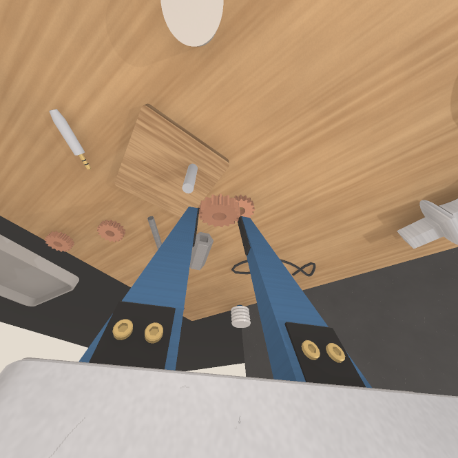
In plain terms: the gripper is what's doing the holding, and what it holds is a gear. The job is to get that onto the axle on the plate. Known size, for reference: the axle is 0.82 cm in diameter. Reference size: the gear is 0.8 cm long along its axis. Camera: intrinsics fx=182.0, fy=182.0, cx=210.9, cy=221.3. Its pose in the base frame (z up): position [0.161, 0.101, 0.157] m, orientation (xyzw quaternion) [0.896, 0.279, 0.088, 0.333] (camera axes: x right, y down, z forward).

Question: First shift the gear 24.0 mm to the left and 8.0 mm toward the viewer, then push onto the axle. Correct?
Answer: Not yet. Tilt the gear's rear end 17° toward the viewer, pivoting on its leading end. Then make that move, and guide it straight on.
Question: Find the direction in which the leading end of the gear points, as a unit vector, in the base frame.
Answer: [-0.16, 0.25, -0.96]
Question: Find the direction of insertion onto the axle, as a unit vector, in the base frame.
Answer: [0.00, 0.00, -1.00]
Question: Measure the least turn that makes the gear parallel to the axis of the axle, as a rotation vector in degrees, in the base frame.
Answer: [-14, -9, 0]
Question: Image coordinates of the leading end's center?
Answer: [219, 207]
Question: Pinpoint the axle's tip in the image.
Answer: [187, 188]
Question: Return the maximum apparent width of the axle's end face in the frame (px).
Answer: 12
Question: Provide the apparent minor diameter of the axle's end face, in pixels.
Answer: 10
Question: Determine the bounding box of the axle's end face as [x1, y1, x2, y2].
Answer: [182, 183, 193, 193]
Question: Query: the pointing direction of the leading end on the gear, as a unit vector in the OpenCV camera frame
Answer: [0.04, -0.84, 0.54]
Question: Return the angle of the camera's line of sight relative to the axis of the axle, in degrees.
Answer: 31
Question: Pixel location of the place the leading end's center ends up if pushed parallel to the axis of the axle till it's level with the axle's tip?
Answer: [219, 201]
